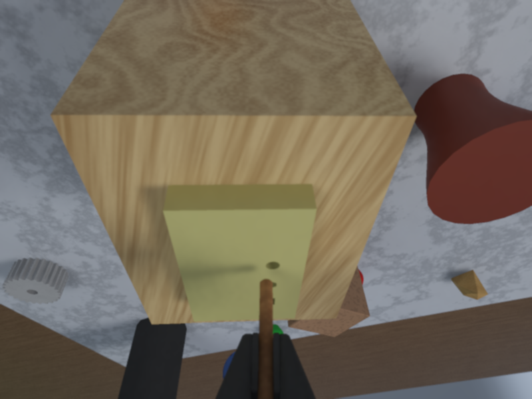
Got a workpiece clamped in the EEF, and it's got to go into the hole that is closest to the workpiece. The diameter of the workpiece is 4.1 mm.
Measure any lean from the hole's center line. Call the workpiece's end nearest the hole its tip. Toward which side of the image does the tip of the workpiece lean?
Right
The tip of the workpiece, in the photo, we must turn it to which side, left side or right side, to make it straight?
left
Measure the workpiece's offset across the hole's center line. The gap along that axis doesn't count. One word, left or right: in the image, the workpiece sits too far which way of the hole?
left
